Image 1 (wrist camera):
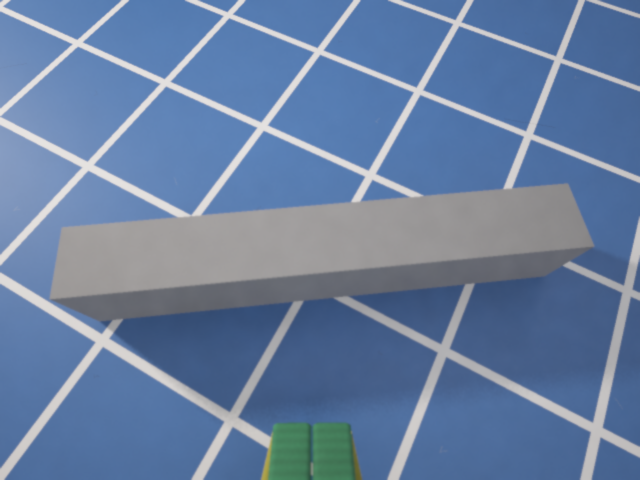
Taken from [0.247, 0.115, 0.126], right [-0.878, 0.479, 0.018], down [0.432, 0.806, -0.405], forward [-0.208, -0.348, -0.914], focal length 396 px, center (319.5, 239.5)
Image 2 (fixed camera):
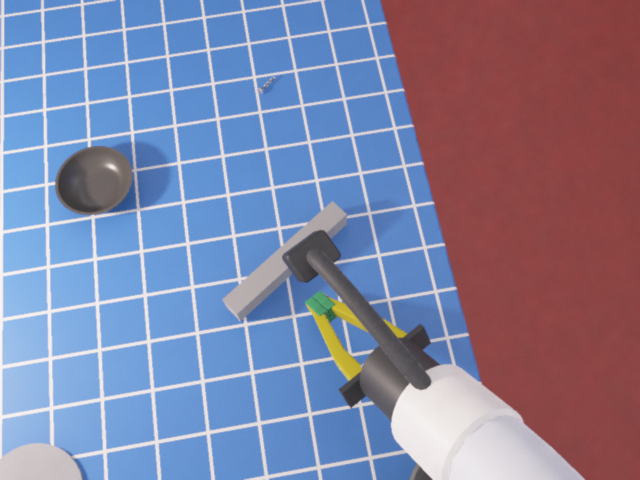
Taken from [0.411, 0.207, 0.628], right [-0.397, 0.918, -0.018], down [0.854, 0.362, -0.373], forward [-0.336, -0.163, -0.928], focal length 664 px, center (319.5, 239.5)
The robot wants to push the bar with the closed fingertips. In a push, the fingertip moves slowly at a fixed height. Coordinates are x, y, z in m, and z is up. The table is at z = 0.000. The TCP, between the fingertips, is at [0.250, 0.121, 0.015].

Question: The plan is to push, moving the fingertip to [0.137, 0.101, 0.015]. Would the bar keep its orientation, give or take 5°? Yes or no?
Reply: No

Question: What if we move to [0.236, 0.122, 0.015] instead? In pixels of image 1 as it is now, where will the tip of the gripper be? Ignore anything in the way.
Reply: [363, 419]
